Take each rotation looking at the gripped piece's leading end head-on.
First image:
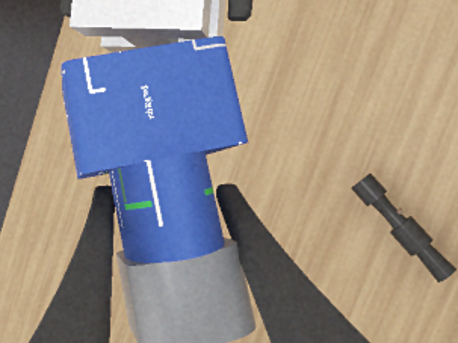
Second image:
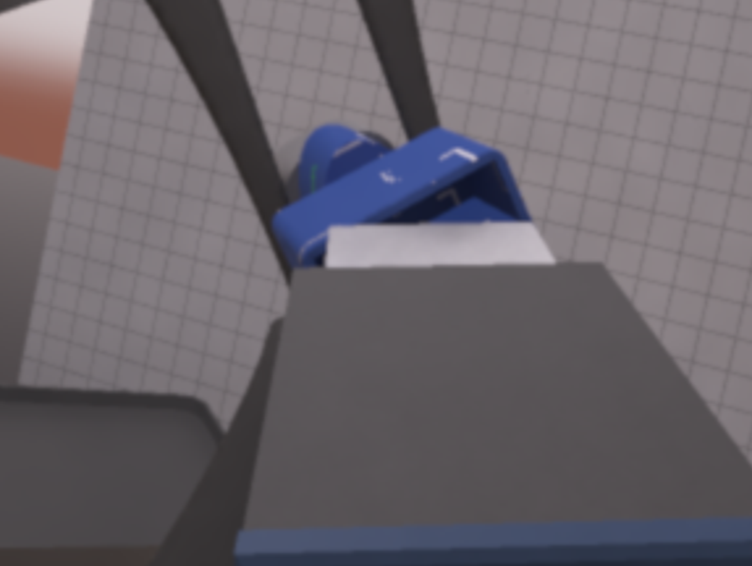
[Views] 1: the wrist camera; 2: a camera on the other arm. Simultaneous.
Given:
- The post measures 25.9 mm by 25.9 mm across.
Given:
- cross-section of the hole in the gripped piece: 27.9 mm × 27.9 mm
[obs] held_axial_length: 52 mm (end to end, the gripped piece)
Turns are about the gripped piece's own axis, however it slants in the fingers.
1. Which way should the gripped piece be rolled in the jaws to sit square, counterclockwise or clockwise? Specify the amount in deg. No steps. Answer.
Clockwise, 5.9°

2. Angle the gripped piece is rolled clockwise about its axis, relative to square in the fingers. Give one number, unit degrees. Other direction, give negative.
-5.9
